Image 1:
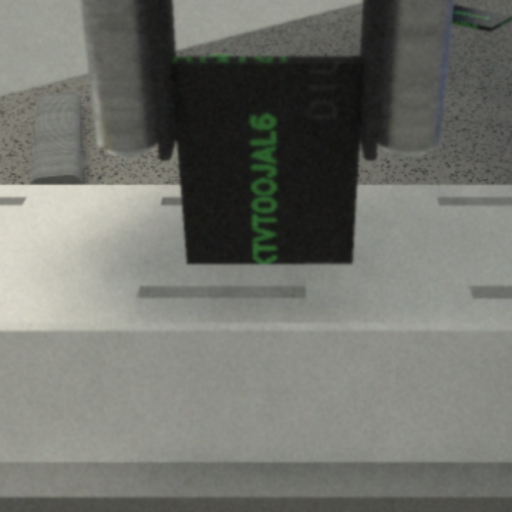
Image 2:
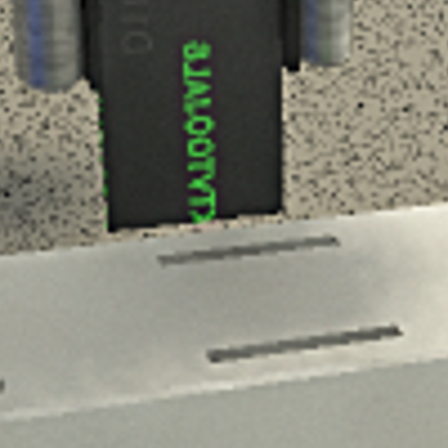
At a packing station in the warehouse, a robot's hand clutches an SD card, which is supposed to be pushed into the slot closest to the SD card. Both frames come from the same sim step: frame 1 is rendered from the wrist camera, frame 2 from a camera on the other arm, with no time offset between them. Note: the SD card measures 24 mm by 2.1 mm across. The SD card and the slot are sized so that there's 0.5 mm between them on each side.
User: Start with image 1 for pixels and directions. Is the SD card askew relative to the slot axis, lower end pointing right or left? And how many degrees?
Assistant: right, 0.5 deg
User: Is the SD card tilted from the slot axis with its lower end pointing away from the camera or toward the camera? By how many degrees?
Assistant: away, 5.2 deg
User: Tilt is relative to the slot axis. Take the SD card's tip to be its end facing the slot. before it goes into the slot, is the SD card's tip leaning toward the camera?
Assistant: no
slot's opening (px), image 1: (221, 292)
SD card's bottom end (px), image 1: (269, 260)
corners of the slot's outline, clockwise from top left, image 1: (139, 286), (305, 286), (306, 298), (135, 298)
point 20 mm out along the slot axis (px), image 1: (217, 172)
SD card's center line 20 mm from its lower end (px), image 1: (268, 142)
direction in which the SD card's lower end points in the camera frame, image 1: [0.00, 0.85, 0.53]
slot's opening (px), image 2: (249, 250)
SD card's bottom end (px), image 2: (196, 220)
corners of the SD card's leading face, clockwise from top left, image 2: (105, 228), (281, 208), (285, 213), (108, 233)
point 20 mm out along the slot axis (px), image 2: (247, 113)
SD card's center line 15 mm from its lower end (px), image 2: (192, 113)
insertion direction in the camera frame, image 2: [-0.04, 0.88, 0.47]
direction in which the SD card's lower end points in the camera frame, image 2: [-0.01, 0.92, 0.39]
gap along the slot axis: 5 mm
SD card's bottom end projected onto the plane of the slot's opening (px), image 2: (197, 257)
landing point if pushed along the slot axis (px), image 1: (269, 291)
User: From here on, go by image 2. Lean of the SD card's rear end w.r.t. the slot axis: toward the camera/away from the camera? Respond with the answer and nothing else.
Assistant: away
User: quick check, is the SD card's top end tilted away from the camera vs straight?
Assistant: yes
